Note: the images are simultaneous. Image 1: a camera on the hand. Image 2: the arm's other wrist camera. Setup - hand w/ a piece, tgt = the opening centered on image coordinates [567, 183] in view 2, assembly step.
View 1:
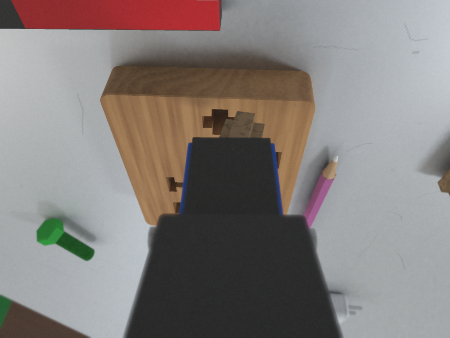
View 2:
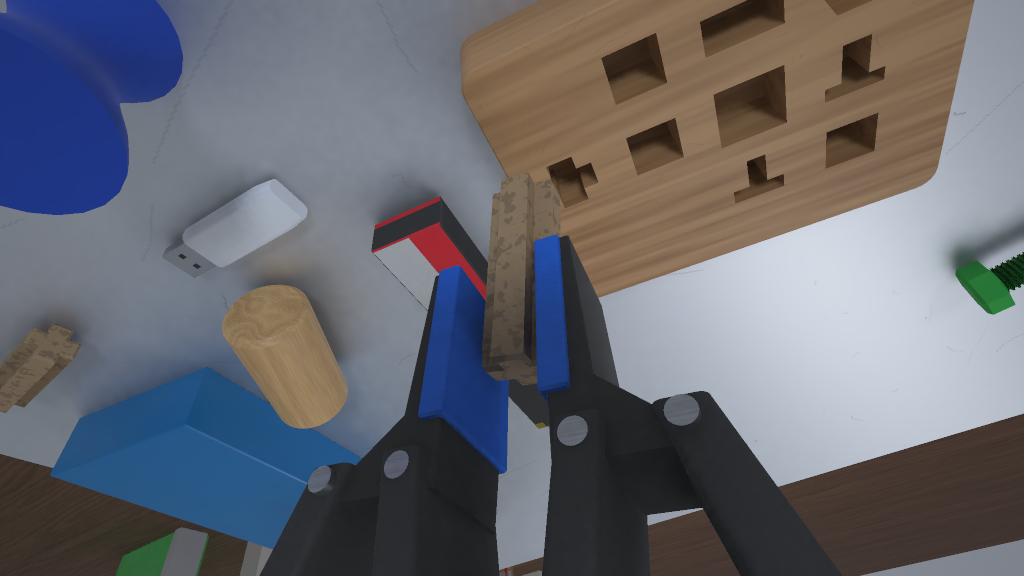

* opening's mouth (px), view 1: (219, 122)
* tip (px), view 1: (245, 127)
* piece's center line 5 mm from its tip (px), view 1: (243, 134)
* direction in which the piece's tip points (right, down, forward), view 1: [0.20, -0.64, 0.74]
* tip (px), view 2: (526, 192)
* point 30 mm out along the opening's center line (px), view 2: (588, 258)
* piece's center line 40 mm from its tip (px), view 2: (522, 336)
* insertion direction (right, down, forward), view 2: [-0.09, -0.73, 0.68]
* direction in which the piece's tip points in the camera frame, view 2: [0.04, -0.86, 0.51]
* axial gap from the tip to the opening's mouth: 11.6 mm
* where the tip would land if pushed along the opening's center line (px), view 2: (522, 166)
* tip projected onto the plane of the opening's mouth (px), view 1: (245, 107)
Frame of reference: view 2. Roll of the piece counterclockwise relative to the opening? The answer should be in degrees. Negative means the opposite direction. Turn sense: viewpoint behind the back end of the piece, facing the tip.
0
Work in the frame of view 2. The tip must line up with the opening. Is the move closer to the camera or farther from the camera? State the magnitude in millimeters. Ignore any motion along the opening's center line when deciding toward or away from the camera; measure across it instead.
farther, 9.1 mm
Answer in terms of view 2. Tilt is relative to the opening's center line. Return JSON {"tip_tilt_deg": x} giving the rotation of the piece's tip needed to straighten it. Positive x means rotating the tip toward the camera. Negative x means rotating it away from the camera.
{"tip_tilt_deg": -11}
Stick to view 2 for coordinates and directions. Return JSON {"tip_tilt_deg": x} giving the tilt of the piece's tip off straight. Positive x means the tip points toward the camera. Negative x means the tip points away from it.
{"tip_tilt_deg": 11}
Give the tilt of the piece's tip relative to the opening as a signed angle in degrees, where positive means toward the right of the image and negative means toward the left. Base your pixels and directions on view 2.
+10°
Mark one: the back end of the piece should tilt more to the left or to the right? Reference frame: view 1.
right
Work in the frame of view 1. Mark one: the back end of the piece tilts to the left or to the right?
left
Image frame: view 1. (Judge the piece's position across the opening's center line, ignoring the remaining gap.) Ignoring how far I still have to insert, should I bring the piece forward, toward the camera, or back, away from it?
I should bring it back.
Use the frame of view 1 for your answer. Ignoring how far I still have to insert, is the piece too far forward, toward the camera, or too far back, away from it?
It's too far forward.
